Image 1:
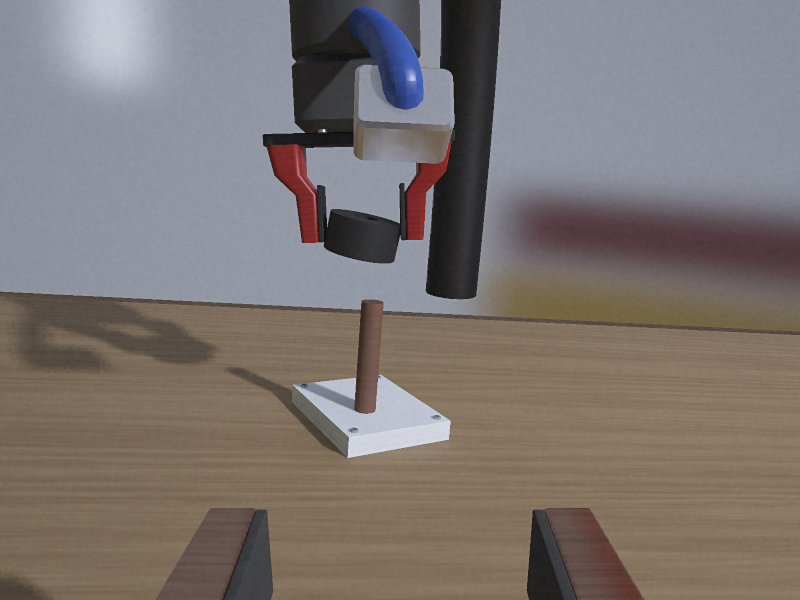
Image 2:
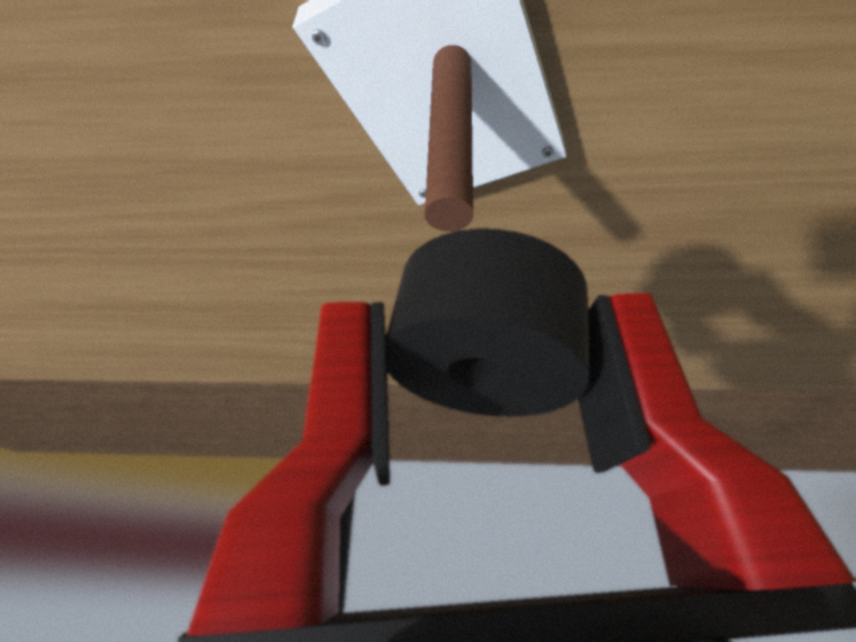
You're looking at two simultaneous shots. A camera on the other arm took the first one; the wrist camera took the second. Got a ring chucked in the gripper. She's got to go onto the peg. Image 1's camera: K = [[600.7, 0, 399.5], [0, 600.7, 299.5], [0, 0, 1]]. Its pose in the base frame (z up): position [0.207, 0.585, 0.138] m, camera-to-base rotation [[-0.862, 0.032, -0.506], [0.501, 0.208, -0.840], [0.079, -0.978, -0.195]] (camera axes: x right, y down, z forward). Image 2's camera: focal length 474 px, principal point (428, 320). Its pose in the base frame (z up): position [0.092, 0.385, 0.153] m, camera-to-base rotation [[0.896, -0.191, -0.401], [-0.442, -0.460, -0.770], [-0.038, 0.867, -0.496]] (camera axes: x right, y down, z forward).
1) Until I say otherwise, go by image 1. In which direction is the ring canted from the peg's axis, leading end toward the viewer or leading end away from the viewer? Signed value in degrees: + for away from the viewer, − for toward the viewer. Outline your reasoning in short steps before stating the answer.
If it were straight, the ring would be seen about 83° from end-on
It's seen about 80° from end-on
Its rear end leans 83 - 80 = 3° toward the viewer, so its leading end points away from the viewer
Answer: +3

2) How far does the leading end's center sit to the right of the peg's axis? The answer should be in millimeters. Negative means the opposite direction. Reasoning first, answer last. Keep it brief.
Leading end at (359, 253), peg at (372, 301)
Gap along the axis ≈ 26.4 mm
Pushed straight on, it lands at (355, 303)
Its miss has a component of 16.6 px to the left
Scale that way ≈ 1.87 px/mm
Offset = 16.6 / 1.87 = 8.9 mm
Answer: -8.9

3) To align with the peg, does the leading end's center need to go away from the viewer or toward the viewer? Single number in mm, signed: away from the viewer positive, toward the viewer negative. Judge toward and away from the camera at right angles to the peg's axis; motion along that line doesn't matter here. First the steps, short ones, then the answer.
Image 1: leading end at (359, 253), peg at (372, 301)
Image 2: leading end at (491, 292), peg at (448, 215)
Let g be the gap along the axis, d the offset away from image 1's camera, and s the offset to the right in image 1
s ≈ -8.9 mm
In image 1 it looks 24.6 mm out along the axis: 0.98 g + 0.2 d = 24.6
In image 2 it looks 15.5 mm out along the axis: 0.74 g + 0.67 d - 0.03 s = 15.5
Solving: g = 26.4 mm, d = -6.4 mm
Answer: +6.4
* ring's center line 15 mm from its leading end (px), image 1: (365, 225)
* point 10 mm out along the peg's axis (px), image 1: (373, 283)
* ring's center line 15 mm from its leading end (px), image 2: (483, 355)
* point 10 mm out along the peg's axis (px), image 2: (448, 247)
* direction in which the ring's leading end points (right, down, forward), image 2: [0.18, -0.83, 0.54]
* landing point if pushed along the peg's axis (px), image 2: (488, 198)
